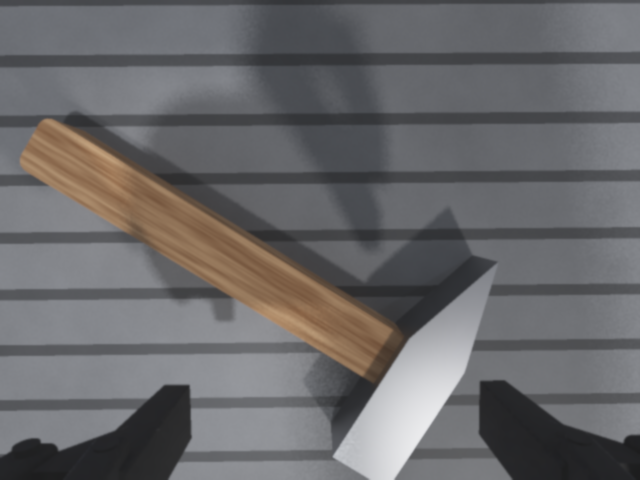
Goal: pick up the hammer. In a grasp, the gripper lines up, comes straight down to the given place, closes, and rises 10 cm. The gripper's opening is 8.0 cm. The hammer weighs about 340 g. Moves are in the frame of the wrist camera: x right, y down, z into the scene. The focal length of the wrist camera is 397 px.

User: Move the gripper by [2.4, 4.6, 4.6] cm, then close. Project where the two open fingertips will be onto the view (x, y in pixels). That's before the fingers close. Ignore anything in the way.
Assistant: [291, 478] and [494, 475]

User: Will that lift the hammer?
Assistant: No.
